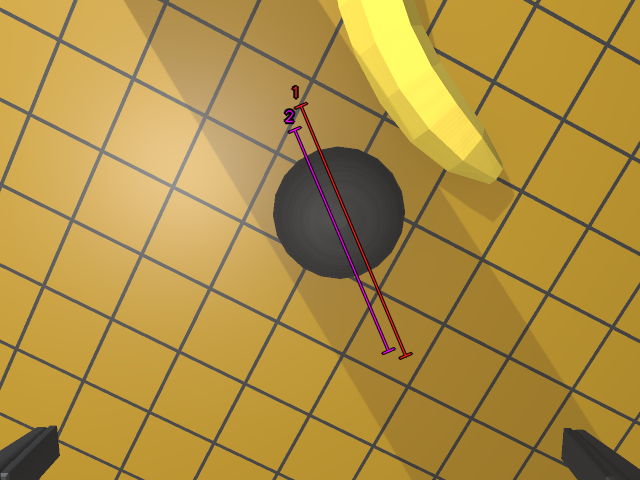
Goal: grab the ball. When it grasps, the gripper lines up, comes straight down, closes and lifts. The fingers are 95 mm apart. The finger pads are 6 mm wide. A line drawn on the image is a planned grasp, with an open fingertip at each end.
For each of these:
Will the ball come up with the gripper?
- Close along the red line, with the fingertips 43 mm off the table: No.
